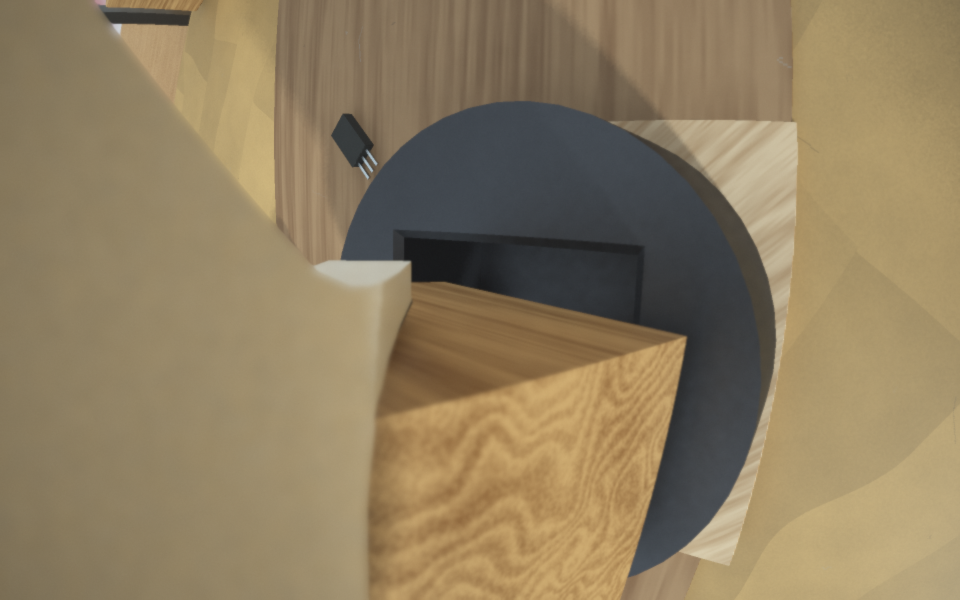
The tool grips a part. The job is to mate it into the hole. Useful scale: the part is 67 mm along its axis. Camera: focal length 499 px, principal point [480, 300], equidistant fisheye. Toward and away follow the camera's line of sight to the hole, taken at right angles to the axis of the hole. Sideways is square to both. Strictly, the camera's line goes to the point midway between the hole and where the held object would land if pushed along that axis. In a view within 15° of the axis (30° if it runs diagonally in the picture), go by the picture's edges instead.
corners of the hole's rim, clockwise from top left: [398, 237], [634, 255], [602, 537], [403, 457]
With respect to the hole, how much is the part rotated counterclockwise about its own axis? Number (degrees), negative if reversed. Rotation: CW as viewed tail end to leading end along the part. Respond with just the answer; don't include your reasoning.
-2
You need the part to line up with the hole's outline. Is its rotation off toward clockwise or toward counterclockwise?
It's off toward clockwise.
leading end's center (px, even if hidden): [530, 440]
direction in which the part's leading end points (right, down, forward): [0.67, -0.03, 0.74]
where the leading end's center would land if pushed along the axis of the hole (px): [546, 429]
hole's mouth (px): [494, 380]
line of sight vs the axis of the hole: 40°
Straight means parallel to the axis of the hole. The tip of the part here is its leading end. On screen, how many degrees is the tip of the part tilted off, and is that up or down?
7°, down
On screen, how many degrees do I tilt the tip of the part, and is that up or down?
7°, up
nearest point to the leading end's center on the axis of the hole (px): [476, 388]
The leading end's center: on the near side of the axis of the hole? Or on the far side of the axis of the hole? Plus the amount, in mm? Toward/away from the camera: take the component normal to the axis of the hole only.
6.2 mm to the near side
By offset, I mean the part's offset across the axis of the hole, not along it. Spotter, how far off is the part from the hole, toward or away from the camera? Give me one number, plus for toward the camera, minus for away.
+6.2 mm
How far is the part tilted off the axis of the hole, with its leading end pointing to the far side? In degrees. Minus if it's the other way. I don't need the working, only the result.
-1
